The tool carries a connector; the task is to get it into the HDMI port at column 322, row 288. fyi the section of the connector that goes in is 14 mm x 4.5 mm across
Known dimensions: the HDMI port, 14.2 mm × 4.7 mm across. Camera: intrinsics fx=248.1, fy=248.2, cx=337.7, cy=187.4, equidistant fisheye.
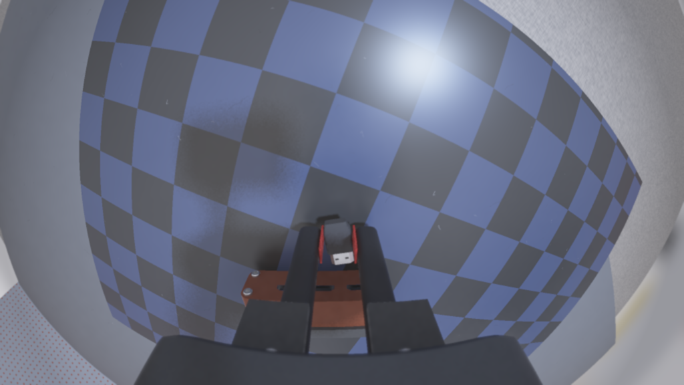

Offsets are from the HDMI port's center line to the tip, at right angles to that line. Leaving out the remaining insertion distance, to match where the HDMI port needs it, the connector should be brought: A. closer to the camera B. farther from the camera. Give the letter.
A
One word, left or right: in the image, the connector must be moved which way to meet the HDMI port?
left
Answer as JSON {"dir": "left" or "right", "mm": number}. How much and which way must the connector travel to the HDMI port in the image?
{"dir": "left", "mm": 14.0}
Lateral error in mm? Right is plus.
14.0 mm
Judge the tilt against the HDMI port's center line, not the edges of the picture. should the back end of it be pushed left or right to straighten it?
right
